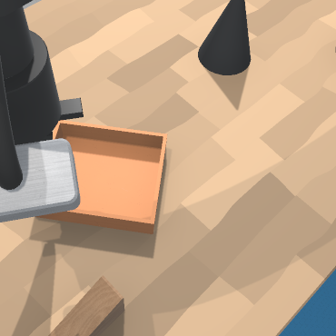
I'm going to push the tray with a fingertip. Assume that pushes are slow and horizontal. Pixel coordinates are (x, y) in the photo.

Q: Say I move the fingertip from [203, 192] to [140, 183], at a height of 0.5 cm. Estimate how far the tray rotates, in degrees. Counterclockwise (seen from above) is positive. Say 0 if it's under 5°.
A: 0

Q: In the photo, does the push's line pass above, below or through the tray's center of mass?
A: Through it

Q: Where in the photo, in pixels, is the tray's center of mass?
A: [103, 176]
